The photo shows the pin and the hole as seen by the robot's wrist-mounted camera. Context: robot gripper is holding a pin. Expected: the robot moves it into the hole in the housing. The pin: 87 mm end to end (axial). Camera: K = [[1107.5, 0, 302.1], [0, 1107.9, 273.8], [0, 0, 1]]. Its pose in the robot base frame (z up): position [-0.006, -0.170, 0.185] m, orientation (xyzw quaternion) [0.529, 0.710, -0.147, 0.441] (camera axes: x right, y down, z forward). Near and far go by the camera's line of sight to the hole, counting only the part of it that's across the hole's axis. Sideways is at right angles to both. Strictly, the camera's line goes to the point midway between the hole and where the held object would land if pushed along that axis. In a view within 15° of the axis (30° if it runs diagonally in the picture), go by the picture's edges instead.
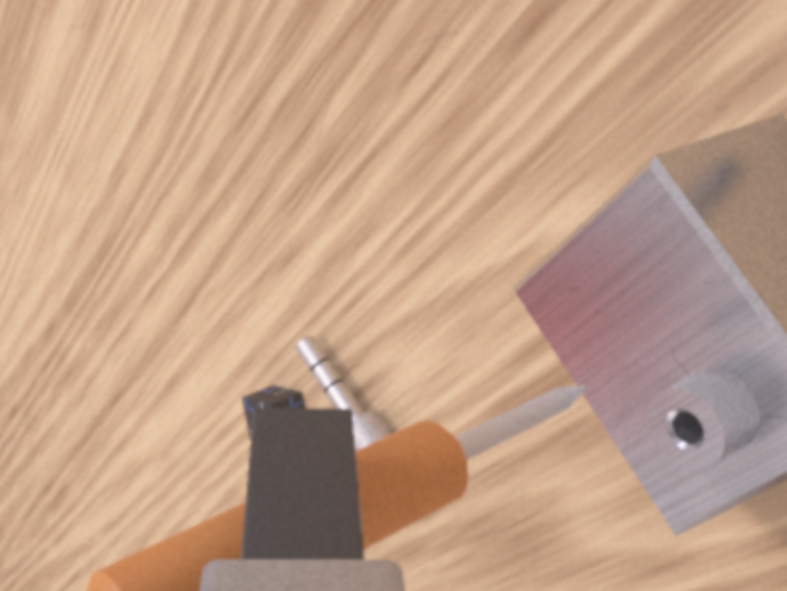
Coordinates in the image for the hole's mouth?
(685, 429)
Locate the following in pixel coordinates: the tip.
(584, 387)
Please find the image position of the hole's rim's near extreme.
(697, 423)
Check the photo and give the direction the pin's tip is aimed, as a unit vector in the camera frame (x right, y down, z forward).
[0.78, -0.26, 0.57]
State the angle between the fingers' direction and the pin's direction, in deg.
51°
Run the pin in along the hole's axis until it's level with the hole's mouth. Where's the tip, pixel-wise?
(612, 373)
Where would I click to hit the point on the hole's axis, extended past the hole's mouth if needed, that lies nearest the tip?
(657, 445)
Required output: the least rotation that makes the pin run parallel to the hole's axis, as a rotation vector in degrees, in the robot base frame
[0, 0, 0]
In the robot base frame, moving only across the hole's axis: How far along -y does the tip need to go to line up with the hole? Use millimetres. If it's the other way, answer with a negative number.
-14.3
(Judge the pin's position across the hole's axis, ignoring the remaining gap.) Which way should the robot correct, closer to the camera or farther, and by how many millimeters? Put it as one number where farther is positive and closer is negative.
-6.8 mm
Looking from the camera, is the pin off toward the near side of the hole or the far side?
Far side
